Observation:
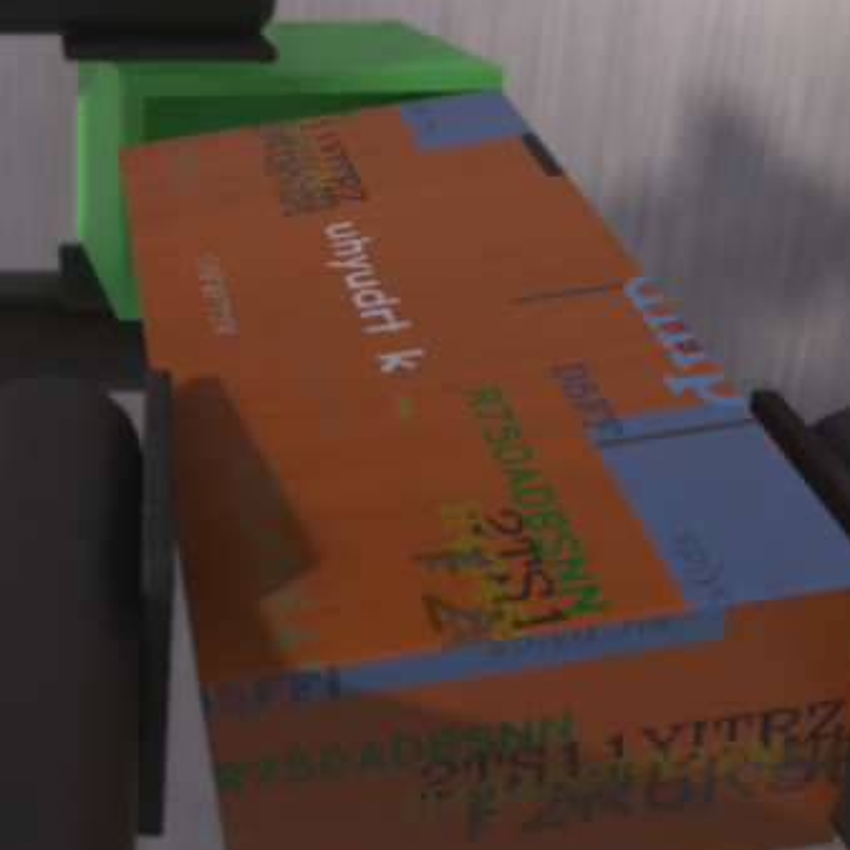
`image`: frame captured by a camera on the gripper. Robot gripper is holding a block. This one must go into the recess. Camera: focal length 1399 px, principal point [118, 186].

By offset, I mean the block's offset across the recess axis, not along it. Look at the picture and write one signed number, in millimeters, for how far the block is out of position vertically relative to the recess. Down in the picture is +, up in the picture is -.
-1.9 mm
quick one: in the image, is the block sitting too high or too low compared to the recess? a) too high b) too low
a
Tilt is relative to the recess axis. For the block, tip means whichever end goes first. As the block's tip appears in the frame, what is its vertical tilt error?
Tip tilted up
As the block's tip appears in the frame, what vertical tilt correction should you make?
Tip tilted down
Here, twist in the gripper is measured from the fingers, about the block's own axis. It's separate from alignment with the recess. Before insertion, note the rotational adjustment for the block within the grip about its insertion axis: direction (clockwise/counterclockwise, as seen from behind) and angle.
Clockwise, 9°
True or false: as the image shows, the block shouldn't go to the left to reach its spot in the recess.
True
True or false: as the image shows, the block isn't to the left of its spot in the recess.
False
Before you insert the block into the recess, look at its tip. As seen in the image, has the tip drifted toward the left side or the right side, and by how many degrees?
The right side, 6 degrees
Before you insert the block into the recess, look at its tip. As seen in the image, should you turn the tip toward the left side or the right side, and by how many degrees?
The left side, 6 degrees
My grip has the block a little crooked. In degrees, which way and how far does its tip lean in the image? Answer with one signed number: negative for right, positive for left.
-6°
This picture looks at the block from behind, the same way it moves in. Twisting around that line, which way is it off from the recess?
Counterclockwise.
